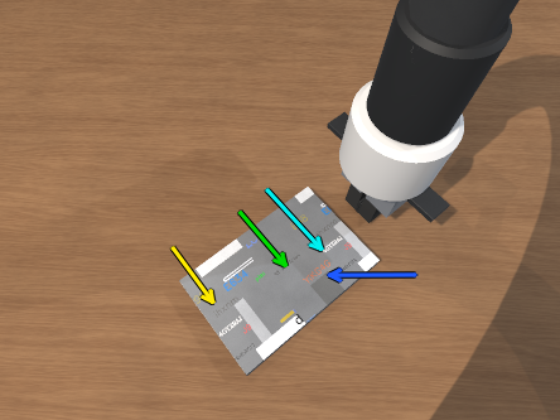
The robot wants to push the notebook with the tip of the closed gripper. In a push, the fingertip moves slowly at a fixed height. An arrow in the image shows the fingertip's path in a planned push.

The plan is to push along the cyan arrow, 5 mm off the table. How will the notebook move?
It slides, and turns clockwise by about 35° (seen from above).
